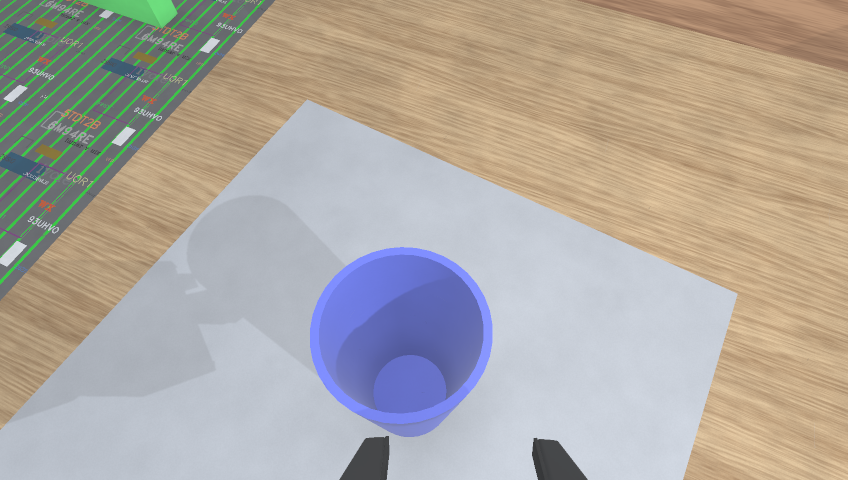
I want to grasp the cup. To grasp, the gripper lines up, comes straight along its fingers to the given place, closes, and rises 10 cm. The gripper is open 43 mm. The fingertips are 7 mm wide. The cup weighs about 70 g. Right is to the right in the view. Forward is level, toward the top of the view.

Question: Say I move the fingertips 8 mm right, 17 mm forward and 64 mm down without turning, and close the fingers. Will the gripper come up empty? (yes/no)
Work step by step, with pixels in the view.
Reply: Open fingertips: (418, 421) and (519, 422)
Their height above the table: 73 mm
Way in: a finger hits the cup at (416, 426).
Answer: yes

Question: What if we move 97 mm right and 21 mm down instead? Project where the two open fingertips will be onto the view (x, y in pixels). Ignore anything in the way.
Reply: (680, 451) and (809, 453)

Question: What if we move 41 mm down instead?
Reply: (396, 458) and (512, 459)

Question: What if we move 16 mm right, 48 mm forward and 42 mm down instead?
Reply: (438, 333) and (540, 334)
